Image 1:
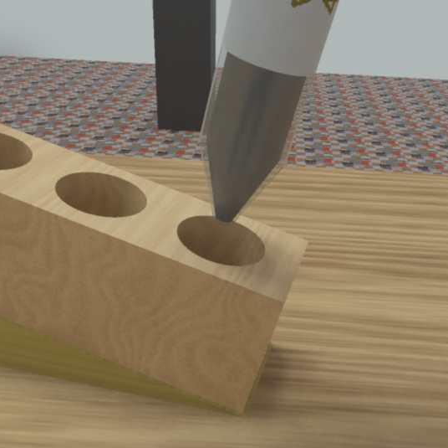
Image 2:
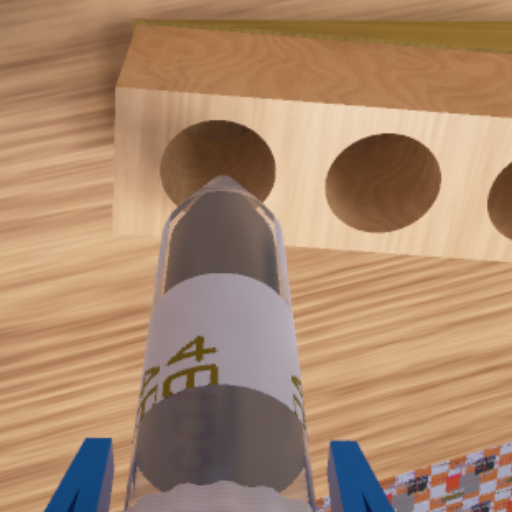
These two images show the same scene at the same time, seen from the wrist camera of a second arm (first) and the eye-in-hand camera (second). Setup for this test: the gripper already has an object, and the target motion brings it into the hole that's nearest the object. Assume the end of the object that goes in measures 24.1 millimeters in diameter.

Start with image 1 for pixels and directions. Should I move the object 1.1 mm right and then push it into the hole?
Yes. It's already straight, so go ahead.
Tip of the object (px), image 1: [223, 220]
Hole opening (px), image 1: [221, 239]
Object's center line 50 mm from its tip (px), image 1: [273, 42]
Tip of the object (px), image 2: [222, 186]
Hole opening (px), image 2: [217, 172]
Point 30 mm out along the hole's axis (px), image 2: [216, 249]
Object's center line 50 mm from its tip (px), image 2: [221, 346]
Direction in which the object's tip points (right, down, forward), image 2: [0.01, -0.44, 0.90]
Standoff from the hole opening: 6.2 mm
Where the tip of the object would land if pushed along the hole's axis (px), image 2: [222, 172]
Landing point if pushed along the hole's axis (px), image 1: [218, 238]
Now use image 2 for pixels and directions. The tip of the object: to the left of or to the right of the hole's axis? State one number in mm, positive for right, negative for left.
1.2
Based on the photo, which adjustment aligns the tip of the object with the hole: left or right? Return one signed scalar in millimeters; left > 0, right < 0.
1.2
